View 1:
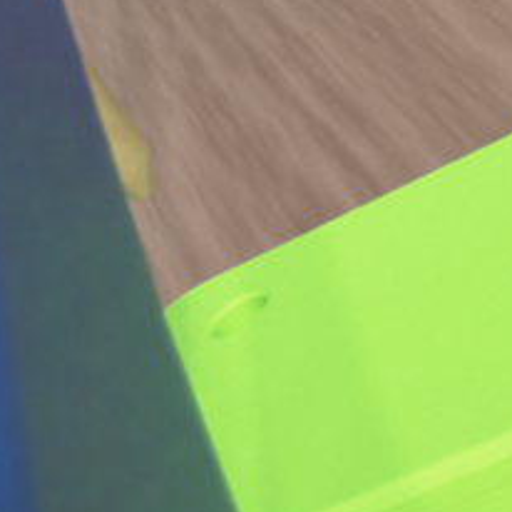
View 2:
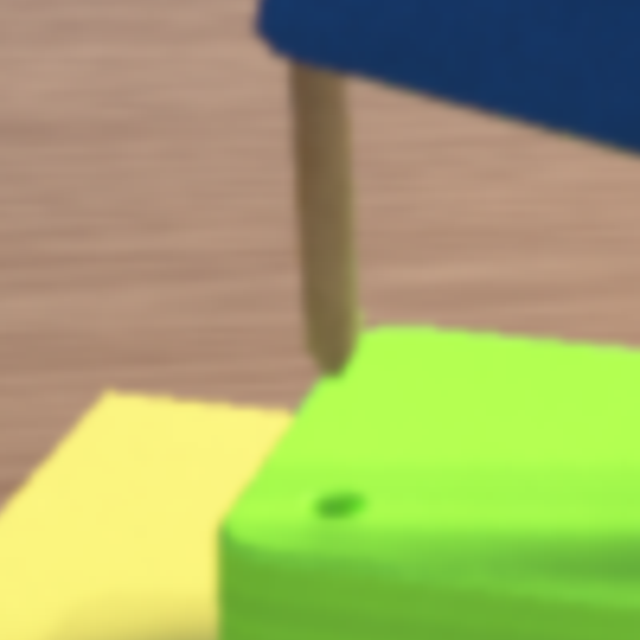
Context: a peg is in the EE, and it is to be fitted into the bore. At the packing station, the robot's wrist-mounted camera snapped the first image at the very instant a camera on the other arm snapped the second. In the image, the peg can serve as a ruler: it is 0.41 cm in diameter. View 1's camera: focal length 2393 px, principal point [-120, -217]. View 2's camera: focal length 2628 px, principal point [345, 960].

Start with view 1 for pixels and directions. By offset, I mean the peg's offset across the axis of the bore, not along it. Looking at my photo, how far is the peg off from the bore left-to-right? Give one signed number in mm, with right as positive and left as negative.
-0.7 mm
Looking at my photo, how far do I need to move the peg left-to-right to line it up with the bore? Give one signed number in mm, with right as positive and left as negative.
+0.7 mm
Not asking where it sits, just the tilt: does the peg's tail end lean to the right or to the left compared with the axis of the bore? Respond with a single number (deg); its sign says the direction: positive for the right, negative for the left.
0
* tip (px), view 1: [142, 195]
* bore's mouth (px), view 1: [237, 314]
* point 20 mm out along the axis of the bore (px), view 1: [65, 64]
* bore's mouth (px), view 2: [335, 503]
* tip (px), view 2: [334, 378]
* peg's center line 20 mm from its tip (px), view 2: [319, 96]
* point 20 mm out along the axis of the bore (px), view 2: [335, 238]
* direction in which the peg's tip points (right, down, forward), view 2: [0.05, 0.81, 0.58]
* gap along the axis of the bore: 10.0 mm
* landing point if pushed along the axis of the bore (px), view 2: [335, 507]
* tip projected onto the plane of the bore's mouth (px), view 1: [228, 319]
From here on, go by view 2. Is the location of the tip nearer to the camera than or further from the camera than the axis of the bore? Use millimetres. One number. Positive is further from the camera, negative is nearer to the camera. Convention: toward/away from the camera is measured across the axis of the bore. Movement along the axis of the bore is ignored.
-0.7
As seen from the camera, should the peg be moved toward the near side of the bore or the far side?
far
